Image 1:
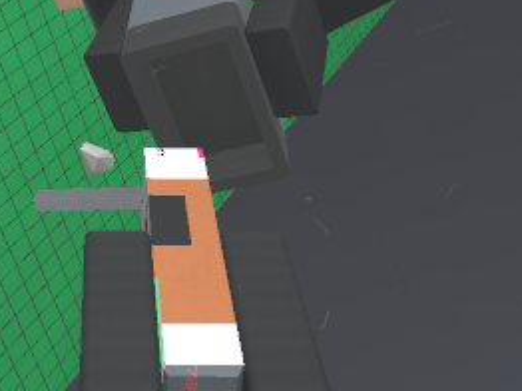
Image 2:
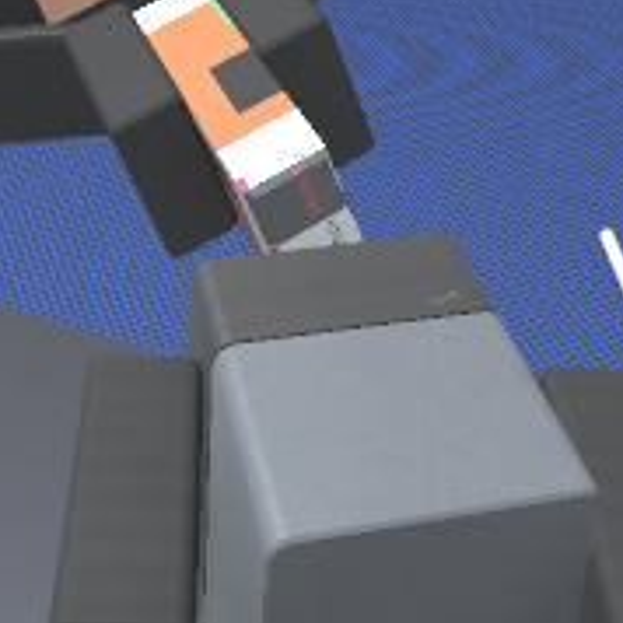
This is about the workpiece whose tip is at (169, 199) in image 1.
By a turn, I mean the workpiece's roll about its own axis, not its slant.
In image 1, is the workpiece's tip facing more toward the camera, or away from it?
Away
